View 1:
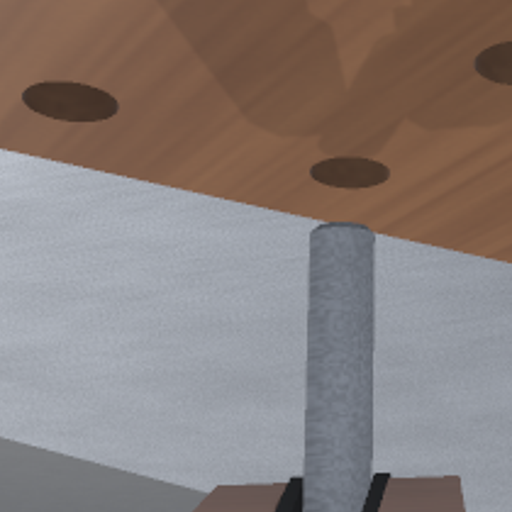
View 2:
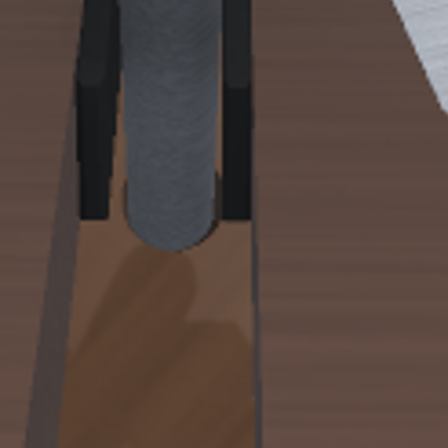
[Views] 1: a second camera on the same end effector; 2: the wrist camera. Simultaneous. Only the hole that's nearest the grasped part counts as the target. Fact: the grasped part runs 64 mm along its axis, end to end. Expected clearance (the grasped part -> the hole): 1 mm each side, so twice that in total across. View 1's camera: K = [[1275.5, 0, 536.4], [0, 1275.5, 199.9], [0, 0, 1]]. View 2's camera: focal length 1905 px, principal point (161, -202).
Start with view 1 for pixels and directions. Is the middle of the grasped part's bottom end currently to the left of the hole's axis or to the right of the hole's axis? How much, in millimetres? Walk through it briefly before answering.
Tip at (342, 227), hole at (350, 173)
Gap along the axis ≈ 7.7 mm
Pushed straight in, it lands at (344, 160)
Its miss has a component of 6.5 px left
Scale that way ≈ 9.46 px/mm
Offset = 6.5 / 9.46 = 0.7 mm
Final answer: left, 0.7 mm
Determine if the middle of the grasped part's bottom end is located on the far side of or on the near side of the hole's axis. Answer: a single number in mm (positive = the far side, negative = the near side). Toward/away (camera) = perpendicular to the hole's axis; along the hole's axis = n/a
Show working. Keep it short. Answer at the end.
View 1: tip at (342, 227), hole at (350, 173)
View 2: tip at (170, 214), hole at (173, 199)
Let g be the gap along the axis, d the offset away from view 1's camera, and s the offset to the right in view 1
s ≈ -0.7 mm
In view 1 it looks 5.7 mm out along the axis: 0.92 g + 0.4 d = 5.7
In view 2 it looks -1.1 mm out along the axis: 0.29 g + 0.92 d + 0.26 s = -1.1
Solving: g = 7.7 mm, d = -3.4 mm
Final answer: -3.4
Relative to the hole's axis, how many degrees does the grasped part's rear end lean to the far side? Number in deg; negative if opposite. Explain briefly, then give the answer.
If it were straight, the grasped part would be seen about 69° from end-on
It's seen about 76° from end-on
Its rear end leans 76 - 69 = 7° to the far side, so its tip points to the near side
Final answer: 7
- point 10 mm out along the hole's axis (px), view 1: (348, 260)
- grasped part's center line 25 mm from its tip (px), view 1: (338, 474)
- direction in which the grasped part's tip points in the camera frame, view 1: [-0.02, -0.97, 0.26]
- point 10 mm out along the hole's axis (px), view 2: (170, 160)
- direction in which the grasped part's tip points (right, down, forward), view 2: [0.00, 0.59, 0.81]
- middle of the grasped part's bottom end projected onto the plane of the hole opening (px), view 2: (172, 241)
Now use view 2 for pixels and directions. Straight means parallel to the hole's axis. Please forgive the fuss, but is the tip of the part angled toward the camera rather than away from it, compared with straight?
Yes
